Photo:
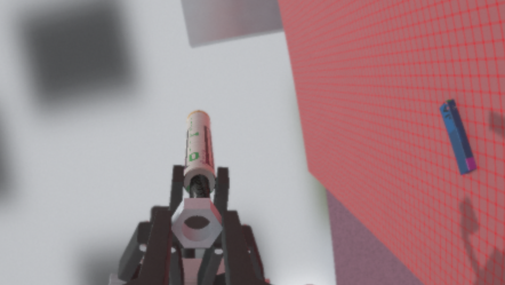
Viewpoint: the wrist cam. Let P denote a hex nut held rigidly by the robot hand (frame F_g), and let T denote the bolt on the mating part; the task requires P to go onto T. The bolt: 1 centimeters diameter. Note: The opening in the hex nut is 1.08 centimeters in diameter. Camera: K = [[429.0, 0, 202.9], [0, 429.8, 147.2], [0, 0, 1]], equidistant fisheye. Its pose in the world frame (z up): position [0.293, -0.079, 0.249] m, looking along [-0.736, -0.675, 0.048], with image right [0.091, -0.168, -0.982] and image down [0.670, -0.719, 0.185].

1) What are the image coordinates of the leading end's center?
x=196, y=217

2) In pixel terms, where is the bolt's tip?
x=199, y=207

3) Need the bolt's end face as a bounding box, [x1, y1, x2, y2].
[189, 197, 210, 216]

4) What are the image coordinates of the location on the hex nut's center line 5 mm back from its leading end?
x=196, y=223

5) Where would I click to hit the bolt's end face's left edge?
x=189, y=207

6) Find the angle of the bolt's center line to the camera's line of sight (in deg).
28.0

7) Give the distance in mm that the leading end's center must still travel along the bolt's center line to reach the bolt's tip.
28 mm

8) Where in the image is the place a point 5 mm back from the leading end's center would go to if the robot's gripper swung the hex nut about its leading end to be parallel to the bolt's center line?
x=196, y=223

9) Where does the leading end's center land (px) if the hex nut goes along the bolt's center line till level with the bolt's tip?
x=196, y=185

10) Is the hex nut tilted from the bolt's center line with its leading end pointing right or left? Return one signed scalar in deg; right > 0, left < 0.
0.0

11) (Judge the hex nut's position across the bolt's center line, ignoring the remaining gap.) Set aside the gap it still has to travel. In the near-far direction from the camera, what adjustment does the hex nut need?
Move it farther from the camera.

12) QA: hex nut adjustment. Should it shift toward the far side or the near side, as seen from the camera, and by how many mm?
Far side, 11 mm

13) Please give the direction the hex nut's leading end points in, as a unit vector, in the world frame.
[-0.92, -0.38, 0.00]

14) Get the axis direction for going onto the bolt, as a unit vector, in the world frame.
[-0.92, -0.38, 0.00]

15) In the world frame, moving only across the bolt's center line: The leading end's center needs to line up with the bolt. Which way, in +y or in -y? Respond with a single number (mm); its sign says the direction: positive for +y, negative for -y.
-10

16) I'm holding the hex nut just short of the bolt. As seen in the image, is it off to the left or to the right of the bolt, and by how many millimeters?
To the left, 1 mm

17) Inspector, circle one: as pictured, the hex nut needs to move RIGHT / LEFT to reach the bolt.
Right

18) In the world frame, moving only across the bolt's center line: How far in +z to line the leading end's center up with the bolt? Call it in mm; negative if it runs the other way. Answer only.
1
